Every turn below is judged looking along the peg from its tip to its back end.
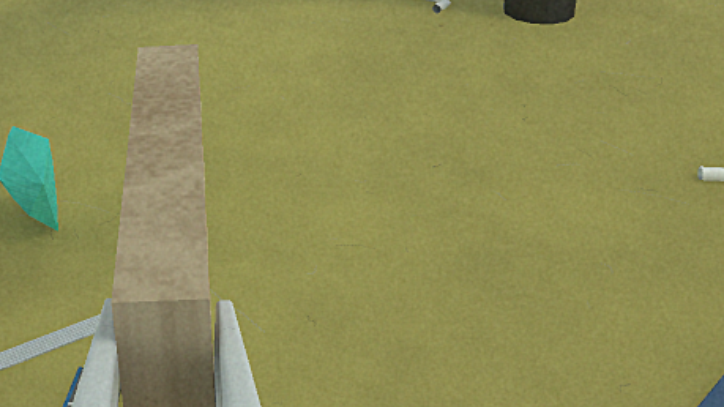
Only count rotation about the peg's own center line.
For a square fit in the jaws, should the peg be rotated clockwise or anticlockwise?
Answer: Anticlockwise
